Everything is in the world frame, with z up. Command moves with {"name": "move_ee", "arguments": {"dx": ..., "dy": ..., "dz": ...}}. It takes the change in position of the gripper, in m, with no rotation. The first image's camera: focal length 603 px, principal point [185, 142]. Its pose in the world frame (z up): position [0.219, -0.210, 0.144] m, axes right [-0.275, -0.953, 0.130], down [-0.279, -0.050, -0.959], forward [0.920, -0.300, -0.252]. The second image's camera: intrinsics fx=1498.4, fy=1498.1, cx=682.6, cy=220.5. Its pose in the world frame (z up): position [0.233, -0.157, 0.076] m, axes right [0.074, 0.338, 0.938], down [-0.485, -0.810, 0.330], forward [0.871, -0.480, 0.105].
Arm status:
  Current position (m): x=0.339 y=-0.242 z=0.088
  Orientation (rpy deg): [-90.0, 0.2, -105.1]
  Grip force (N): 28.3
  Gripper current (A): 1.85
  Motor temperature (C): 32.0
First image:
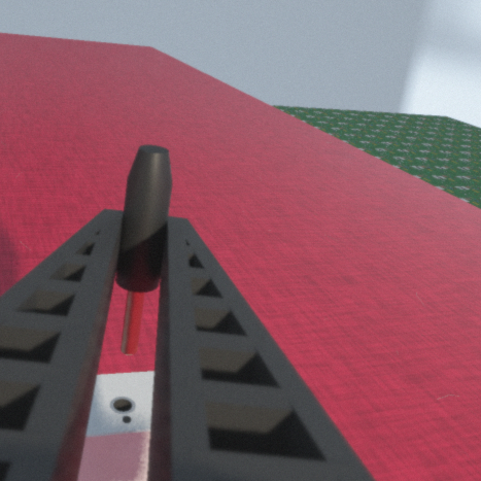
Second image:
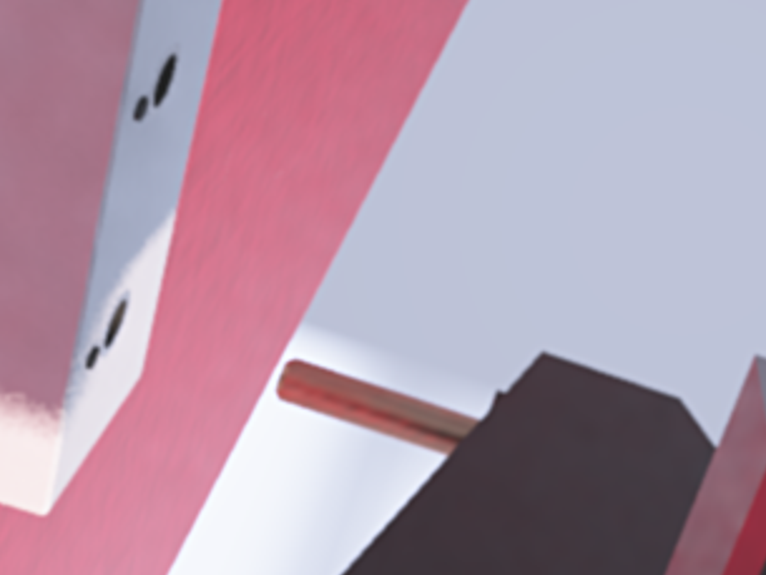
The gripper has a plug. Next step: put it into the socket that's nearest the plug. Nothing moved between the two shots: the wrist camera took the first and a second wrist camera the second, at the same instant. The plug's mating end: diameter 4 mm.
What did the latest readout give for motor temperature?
32.0 C

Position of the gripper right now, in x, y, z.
x=0.339 y=-0.242 z=0.088

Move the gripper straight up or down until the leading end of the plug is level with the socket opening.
{"name": "move_ee", "arguments": {"dx": 0.000, "dy": 0.000, "dz": -0.015}}
